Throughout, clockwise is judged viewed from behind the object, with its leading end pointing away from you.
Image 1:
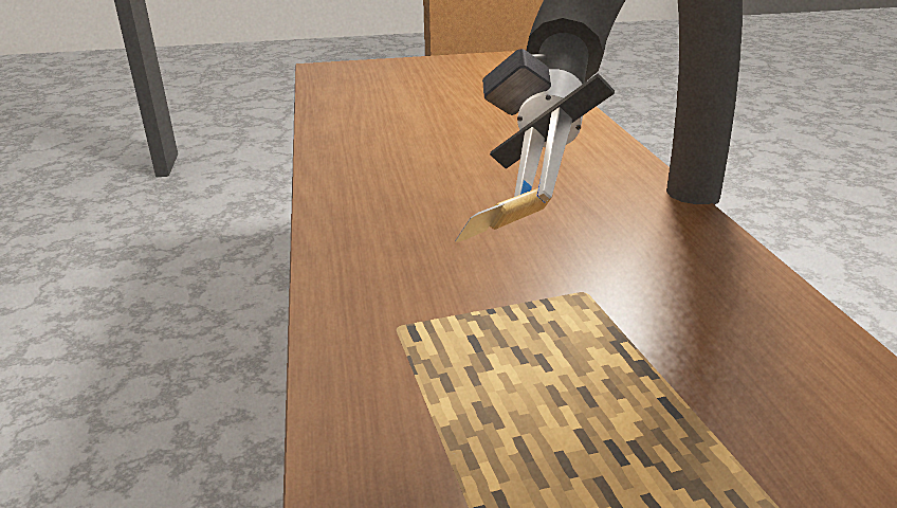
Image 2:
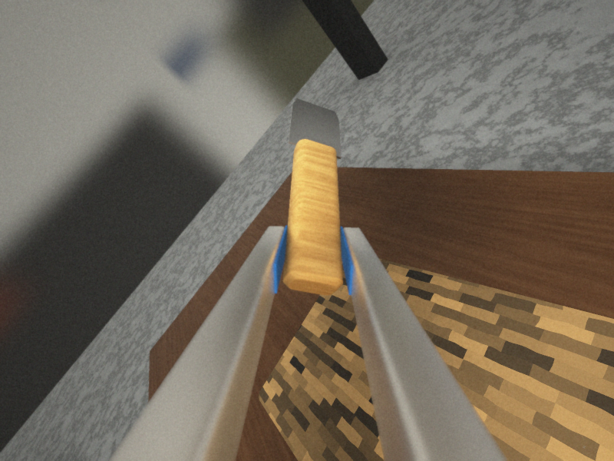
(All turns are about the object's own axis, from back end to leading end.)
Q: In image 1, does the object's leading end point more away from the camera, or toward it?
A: Toward
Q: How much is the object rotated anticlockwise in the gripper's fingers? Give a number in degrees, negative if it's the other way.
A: -20
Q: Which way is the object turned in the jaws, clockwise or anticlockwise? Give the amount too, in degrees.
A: 20° clockwise
